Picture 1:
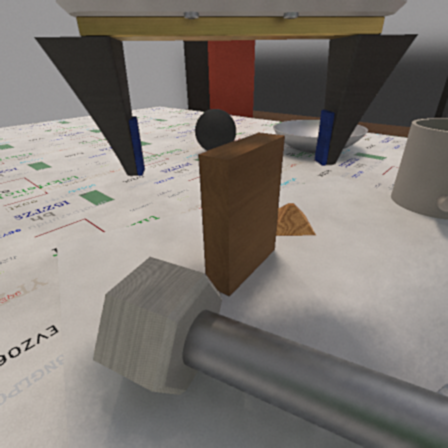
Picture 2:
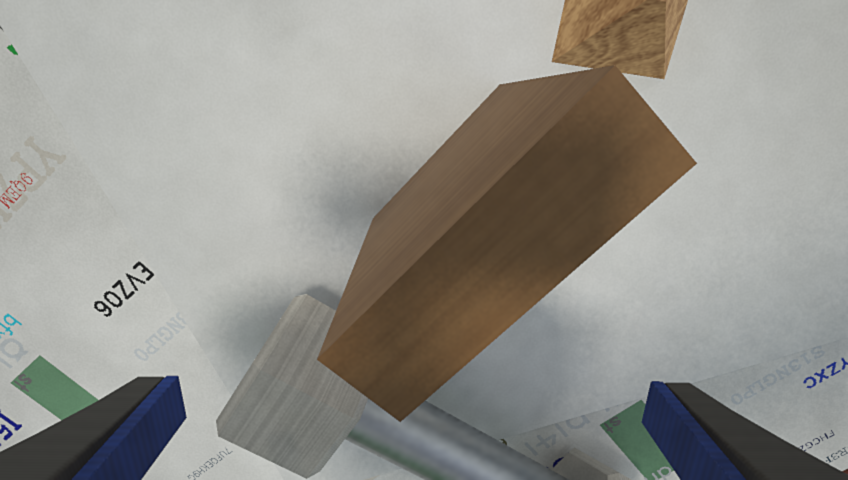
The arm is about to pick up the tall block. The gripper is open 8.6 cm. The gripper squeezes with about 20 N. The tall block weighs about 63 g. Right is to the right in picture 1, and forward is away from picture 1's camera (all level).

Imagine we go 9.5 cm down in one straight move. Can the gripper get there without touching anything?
No
